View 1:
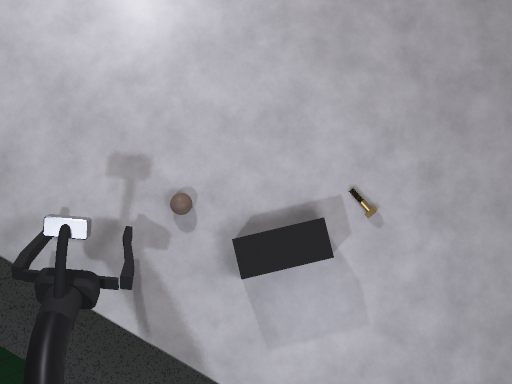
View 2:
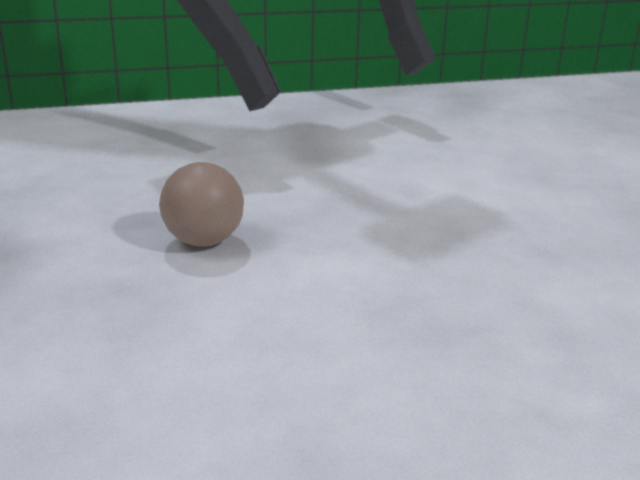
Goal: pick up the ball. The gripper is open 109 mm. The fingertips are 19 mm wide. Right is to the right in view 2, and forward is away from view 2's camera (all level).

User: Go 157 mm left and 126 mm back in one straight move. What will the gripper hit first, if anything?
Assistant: The block
